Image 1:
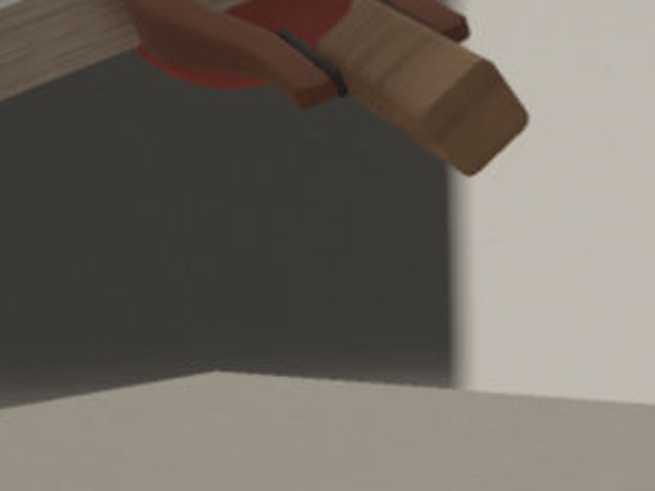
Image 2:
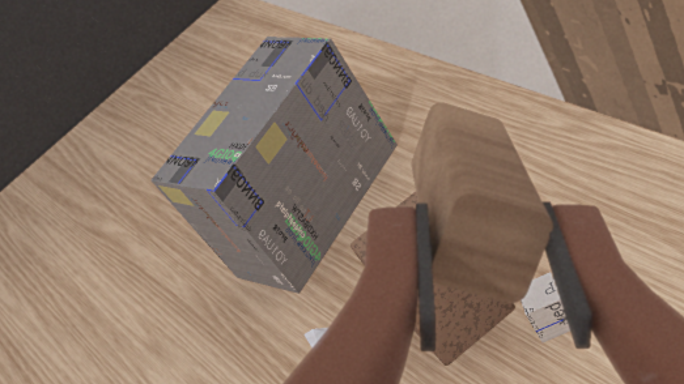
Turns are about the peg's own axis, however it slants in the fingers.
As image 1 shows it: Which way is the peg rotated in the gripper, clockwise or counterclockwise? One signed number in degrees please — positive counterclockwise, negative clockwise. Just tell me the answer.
18.7
